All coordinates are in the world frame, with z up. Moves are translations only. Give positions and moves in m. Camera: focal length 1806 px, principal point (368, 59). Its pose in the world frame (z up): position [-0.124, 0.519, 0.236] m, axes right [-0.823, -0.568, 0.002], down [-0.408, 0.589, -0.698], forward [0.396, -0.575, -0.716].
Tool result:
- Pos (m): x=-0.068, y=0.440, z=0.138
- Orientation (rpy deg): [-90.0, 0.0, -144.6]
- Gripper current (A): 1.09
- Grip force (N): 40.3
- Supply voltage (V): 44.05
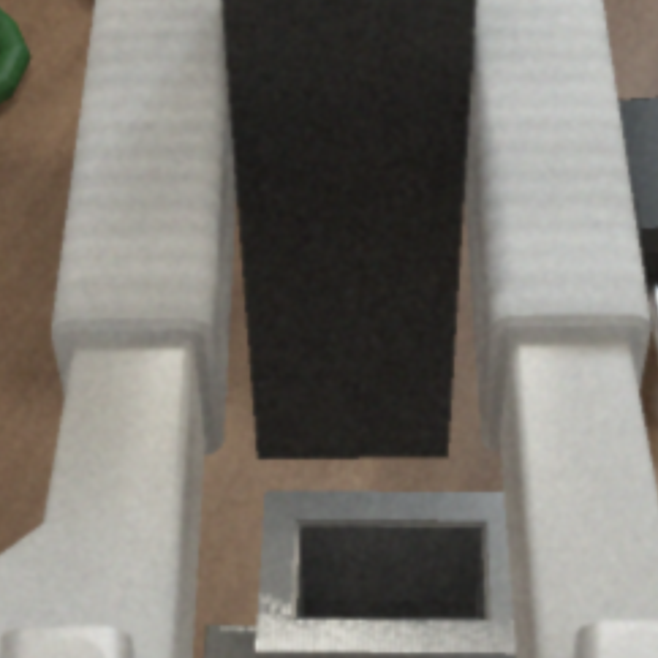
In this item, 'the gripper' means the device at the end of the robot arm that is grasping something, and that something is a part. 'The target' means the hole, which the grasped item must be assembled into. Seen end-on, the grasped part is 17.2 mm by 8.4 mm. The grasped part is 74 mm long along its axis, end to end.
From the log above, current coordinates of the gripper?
x=-0.068, y=0.440, z=0.138

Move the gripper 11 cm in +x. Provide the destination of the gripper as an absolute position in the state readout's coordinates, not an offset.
x=0.042, y=0.440, z=0.138

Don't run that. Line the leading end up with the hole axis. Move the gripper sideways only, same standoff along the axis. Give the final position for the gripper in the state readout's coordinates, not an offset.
x=-0.071, y=0.438, z=0.138
